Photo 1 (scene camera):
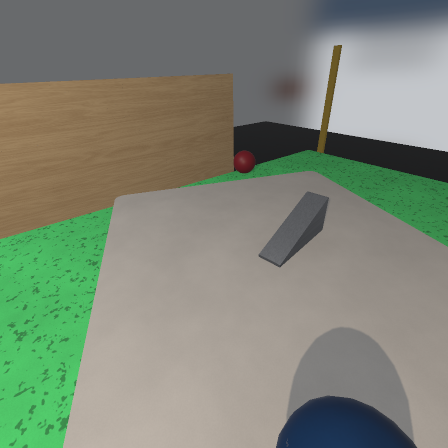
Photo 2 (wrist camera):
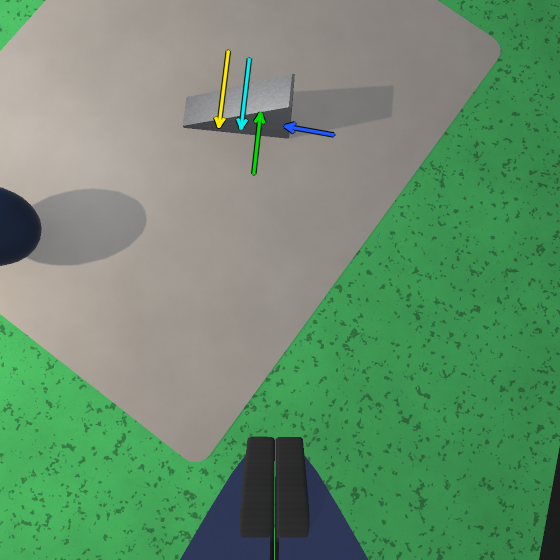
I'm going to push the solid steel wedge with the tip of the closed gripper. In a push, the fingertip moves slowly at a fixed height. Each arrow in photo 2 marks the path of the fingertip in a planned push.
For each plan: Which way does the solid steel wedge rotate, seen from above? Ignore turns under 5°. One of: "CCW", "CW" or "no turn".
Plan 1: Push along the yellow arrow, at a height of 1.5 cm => CCW
